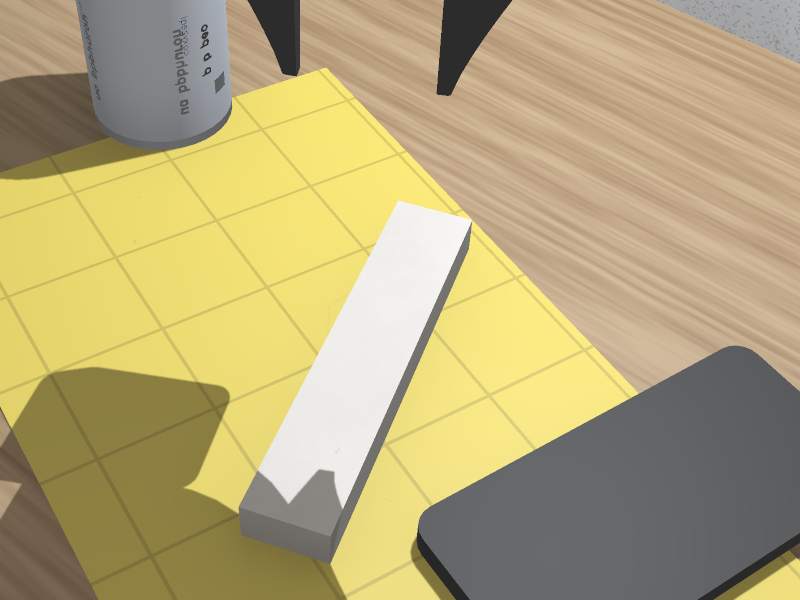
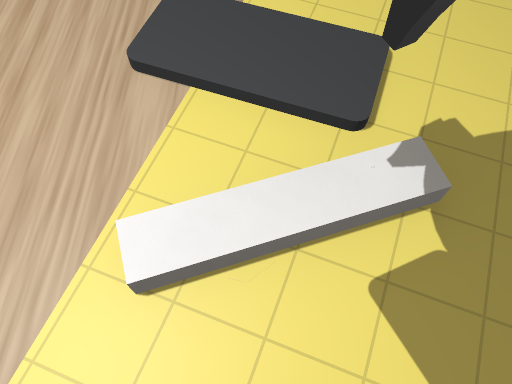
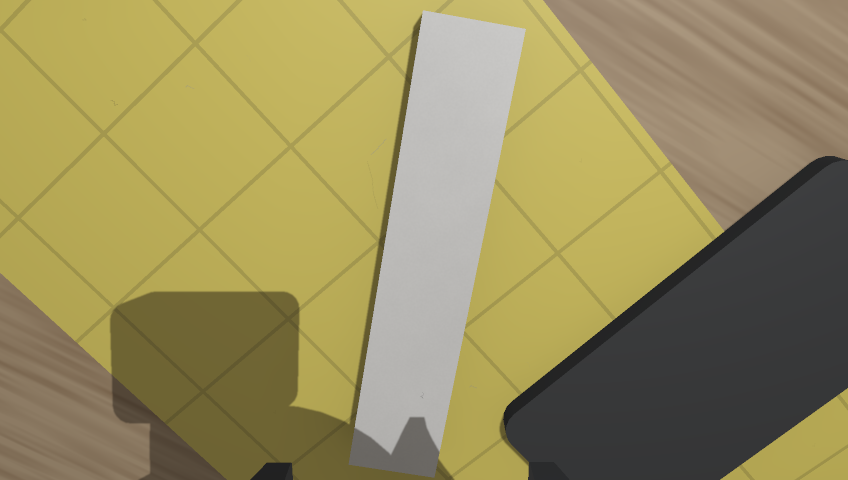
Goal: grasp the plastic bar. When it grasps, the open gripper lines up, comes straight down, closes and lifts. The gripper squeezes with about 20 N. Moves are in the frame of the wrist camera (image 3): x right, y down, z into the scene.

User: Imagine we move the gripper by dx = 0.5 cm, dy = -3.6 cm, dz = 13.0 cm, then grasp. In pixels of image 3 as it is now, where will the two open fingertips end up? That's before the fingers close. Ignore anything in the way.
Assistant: [370, 259] and [490, 259]

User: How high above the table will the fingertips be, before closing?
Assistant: 0.6 cm

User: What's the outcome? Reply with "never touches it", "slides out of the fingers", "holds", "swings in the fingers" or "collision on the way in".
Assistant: holds

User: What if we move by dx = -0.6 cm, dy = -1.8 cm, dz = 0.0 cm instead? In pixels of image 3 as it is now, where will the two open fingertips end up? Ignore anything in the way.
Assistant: [263, 379] and [498, 378]

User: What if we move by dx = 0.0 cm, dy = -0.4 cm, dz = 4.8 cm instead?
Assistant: [327, 394] and [500, 393]
